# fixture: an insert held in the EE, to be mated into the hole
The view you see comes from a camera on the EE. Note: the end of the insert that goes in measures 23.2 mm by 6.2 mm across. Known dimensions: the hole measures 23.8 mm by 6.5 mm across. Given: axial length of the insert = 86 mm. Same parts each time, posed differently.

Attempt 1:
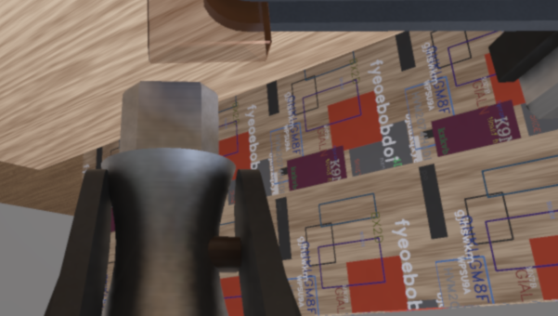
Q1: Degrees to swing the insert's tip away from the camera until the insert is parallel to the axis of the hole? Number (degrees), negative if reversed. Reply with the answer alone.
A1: 0
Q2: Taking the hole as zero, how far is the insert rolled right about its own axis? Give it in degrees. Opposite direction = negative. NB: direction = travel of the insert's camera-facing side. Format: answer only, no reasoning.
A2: 0
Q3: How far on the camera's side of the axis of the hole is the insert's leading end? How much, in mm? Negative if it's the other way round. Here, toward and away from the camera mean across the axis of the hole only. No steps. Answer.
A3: -12.6
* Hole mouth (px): x=208, y=53
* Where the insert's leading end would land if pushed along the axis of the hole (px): x=170, y=79
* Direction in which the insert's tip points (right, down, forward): [0.01, -0.91, 0.40]
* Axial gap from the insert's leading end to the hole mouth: 1.8 mm

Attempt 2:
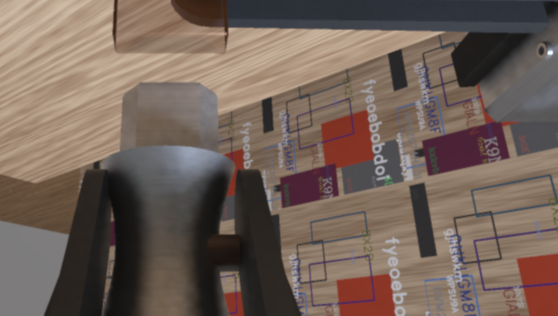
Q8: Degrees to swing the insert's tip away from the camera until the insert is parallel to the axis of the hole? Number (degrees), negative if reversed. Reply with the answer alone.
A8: 0
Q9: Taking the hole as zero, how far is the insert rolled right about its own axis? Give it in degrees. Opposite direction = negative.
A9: -2
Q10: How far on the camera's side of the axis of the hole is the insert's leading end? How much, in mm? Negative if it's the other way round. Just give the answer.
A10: -6.6
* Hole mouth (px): x=170, y=44
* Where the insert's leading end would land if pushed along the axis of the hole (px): x=169, y=58
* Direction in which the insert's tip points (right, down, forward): [0.01, -0.90, 0.44]
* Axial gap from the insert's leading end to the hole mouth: 8.1 mm

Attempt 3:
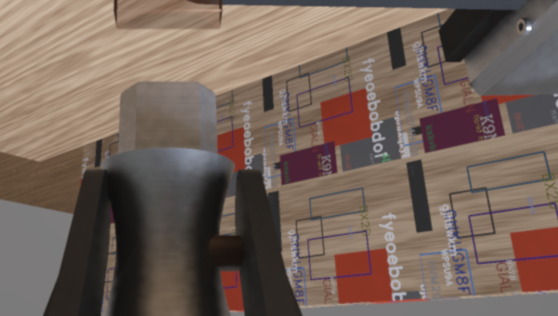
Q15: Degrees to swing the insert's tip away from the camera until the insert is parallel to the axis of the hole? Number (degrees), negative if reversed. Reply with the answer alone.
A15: 0
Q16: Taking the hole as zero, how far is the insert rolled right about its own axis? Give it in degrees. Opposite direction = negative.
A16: 0
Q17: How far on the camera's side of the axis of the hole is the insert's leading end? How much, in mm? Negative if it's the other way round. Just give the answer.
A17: 0.0
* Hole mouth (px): x=168, y=20
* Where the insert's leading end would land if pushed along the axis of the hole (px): x=168, y=20
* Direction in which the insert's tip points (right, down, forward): [0.00, -0.91, 0.41]
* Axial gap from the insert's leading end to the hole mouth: 18.1 mm

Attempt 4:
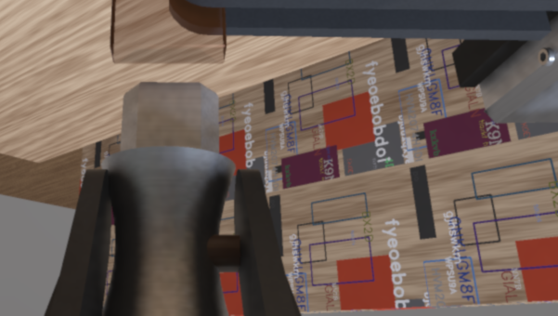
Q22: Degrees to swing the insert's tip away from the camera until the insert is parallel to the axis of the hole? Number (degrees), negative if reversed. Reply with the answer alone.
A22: -2
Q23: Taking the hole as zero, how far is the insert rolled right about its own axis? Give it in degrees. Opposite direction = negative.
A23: -2
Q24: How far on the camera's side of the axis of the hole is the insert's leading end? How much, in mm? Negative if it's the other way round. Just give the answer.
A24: -5.8
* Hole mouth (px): x=168, y=55
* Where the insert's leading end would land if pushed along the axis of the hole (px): x=170, y=66
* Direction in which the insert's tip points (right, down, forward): [0.01, -0.90, 0.43]
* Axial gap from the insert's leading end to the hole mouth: 5.5 mm

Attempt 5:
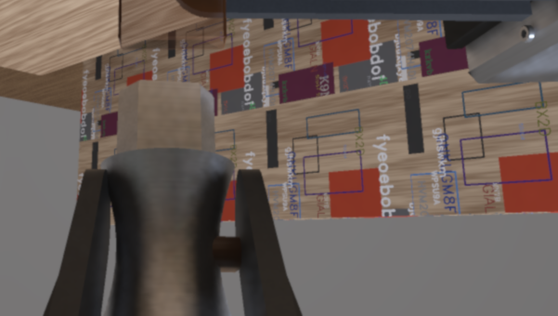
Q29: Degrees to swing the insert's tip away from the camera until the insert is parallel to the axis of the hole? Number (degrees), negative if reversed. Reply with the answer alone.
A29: -10
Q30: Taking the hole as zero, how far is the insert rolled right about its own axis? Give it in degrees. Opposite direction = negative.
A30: 7
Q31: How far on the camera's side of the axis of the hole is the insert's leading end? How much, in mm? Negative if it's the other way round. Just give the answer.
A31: 5.2
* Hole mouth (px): x=172, y=44
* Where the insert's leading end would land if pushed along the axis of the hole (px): x=168, y=37
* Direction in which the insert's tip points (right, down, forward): [0.00, -0.91, 0.41]
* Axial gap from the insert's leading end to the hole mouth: 12.4 mm

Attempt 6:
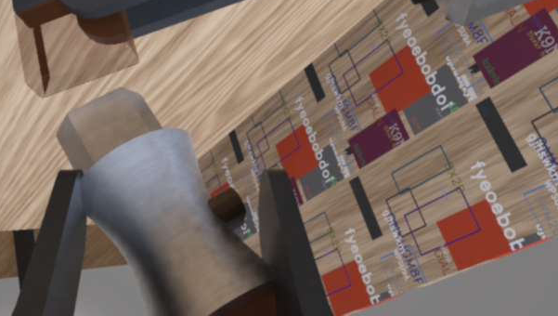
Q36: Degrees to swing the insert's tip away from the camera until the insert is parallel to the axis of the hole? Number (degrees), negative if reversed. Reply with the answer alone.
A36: -5
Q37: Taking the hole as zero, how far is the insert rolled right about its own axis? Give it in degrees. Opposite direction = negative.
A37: 14
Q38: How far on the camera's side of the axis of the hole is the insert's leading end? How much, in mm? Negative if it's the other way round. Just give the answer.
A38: -3.0
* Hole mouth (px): x=83, y=73
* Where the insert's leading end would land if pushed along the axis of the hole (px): x=89, y=78
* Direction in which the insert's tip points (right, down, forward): [-0.50, -0.72, 0.48]
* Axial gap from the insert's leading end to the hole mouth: 7.8 mm

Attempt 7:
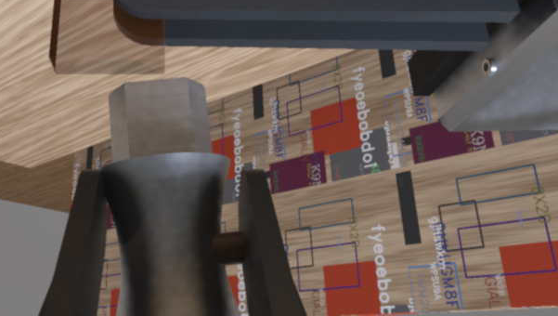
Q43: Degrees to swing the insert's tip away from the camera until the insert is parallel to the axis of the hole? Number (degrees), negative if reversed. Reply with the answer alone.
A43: 5
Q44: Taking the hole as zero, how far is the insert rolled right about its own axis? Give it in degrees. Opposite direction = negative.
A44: 0
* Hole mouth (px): x=108, y=66
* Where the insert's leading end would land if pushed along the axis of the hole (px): x=156, y=67
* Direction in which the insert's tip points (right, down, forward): [-0.10, -0.94, 0.32]
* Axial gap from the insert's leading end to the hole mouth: 4.4 mm
